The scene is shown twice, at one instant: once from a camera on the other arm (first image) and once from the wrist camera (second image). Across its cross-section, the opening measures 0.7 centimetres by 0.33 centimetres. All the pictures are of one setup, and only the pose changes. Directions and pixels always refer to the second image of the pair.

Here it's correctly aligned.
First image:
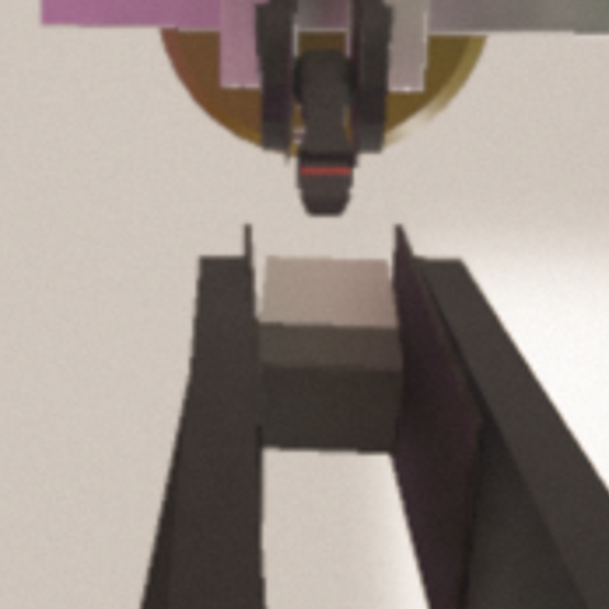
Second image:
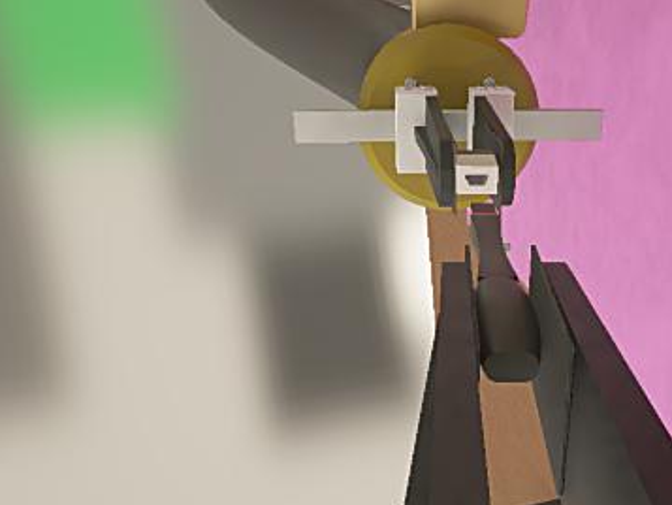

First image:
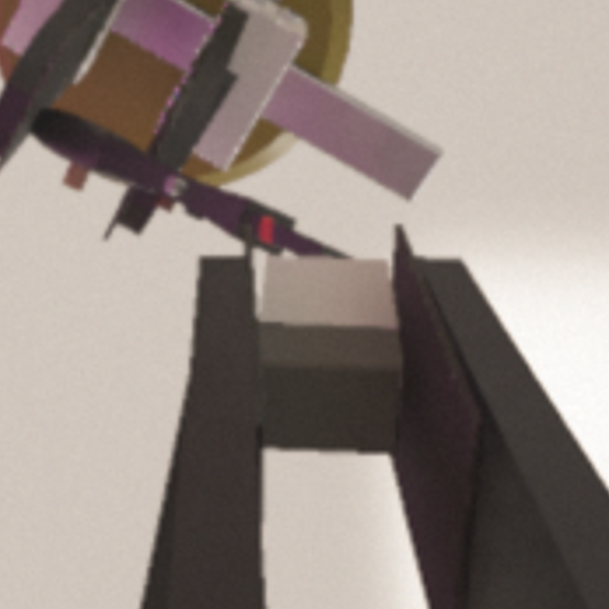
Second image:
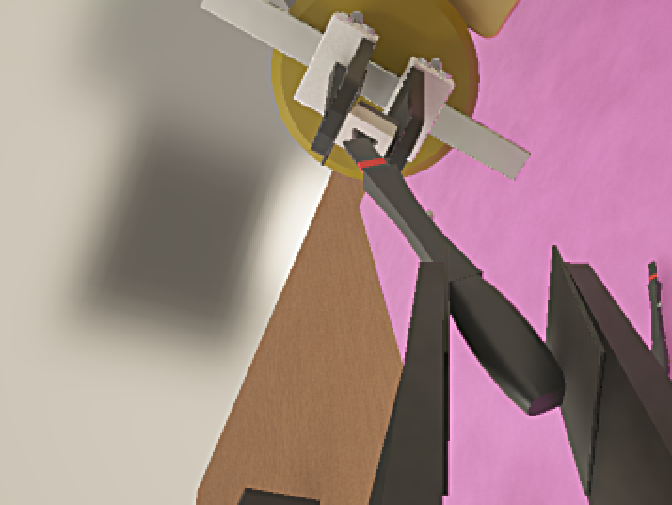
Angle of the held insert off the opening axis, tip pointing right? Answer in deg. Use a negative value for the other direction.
-27

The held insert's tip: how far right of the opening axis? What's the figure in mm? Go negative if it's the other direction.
-1.1

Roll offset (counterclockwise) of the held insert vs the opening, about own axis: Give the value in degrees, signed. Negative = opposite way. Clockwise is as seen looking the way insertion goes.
+29

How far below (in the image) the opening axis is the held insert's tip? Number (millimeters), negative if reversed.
-0.9

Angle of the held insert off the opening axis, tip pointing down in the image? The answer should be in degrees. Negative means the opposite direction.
-19

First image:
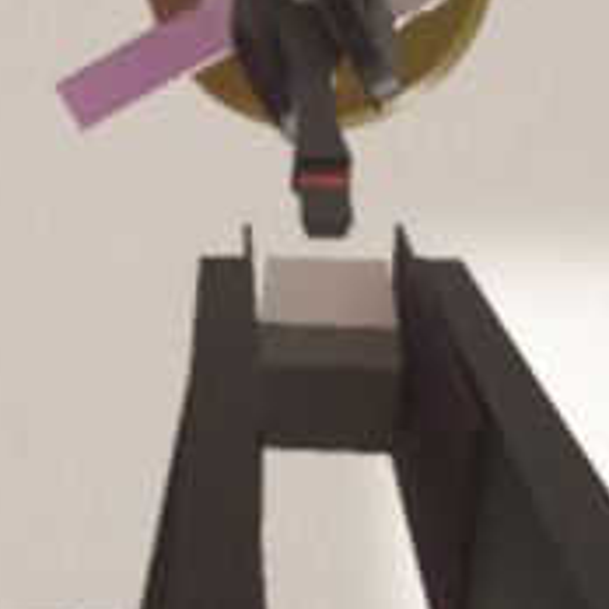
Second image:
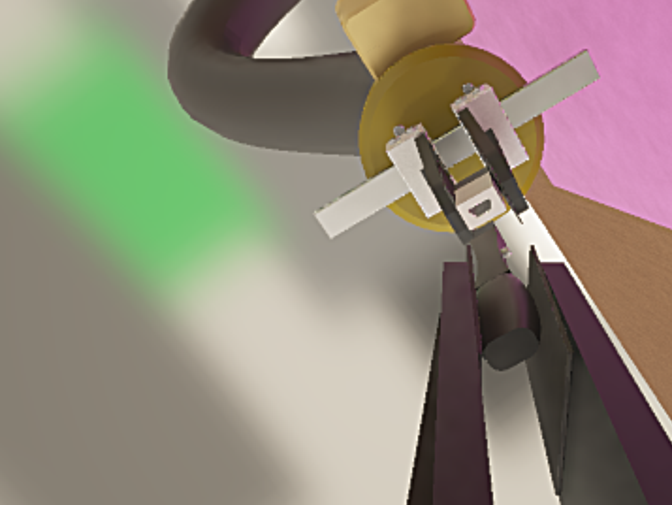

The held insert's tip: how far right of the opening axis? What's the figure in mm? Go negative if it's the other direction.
-0.3

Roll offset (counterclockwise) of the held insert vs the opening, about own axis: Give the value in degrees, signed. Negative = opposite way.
0

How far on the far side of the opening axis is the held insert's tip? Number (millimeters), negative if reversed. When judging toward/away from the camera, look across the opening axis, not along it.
-0.2

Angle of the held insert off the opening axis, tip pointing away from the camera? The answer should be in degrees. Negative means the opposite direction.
+7
